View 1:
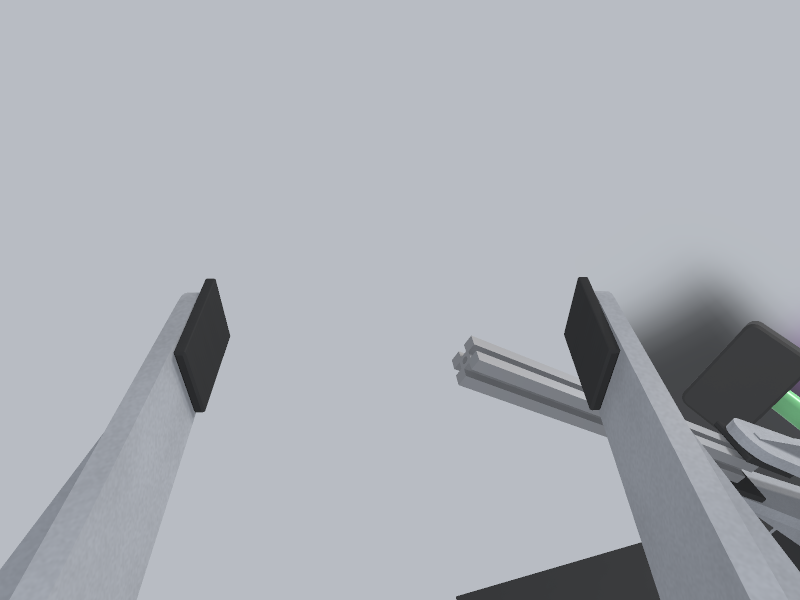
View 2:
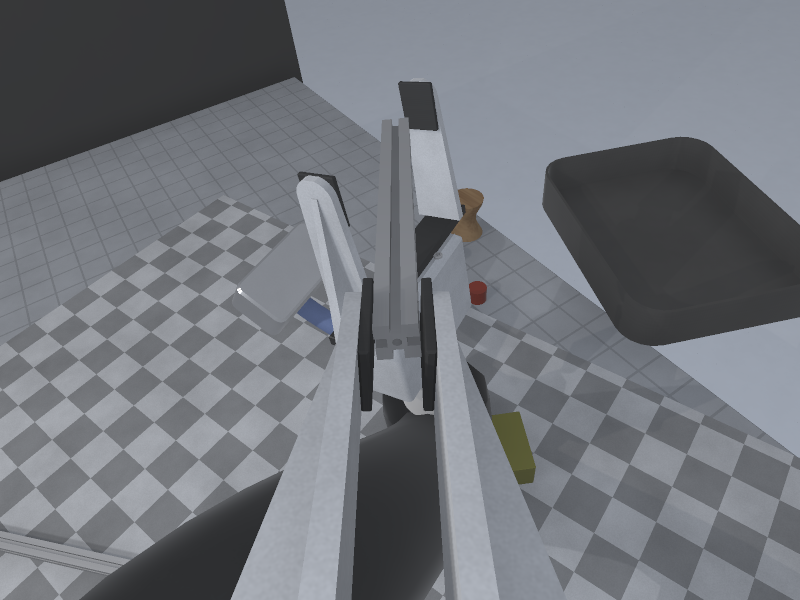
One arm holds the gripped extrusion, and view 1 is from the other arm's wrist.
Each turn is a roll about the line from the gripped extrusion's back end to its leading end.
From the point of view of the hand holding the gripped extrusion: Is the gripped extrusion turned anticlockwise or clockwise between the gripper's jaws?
Anticlockwise
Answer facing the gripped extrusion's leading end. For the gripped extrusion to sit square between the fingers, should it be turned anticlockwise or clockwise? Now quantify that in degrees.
Anticlockwise, 6 degrees
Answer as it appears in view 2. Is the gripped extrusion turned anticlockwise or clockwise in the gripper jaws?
Anticlockwise
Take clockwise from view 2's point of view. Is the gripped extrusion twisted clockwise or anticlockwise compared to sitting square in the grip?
Anticlockwise
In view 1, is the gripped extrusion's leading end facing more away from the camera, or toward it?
Toward
